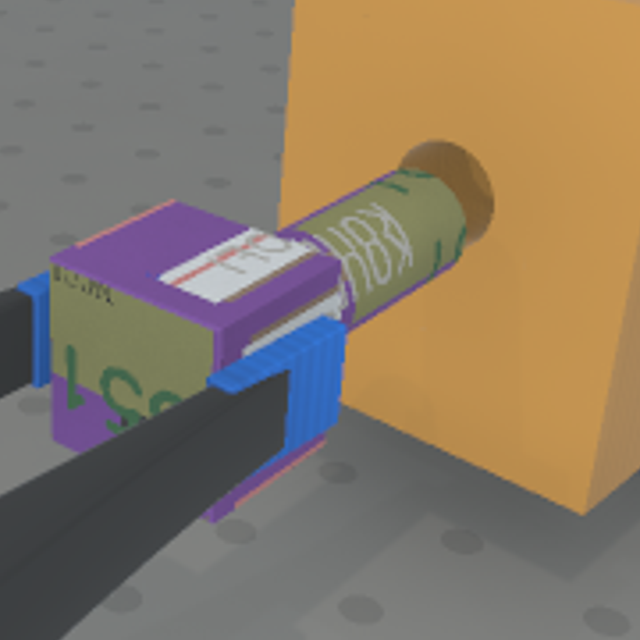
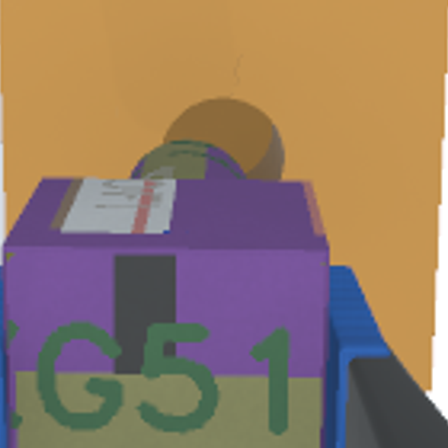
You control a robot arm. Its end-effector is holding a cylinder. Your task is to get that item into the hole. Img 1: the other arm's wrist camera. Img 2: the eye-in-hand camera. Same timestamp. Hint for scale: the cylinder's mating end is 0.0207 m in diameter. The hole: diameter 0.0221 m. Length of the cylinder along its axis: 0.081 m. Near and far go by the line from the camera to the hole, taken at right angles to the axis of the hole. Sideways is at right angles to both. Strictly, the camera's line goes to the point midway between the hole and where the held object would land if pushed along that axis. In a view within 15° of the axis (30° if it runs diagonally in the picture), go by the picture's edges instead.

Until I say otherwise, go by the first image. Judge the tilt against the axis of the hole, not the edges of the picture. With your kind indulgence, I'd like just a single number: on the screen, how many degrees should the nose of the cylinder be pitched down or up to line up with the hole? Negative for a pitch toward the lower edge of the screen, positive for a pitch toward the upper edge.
-2°
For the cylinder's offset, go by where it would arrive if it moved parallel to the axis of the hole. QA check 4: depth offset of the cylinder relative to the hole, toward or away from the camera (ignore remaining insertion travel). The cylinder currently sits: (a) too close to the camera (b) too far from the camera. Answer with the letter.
a
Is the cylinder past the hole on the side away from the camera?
No
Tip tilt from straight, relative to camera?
2° away from the camera.
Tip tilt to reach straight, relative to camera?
2° toward the camera.
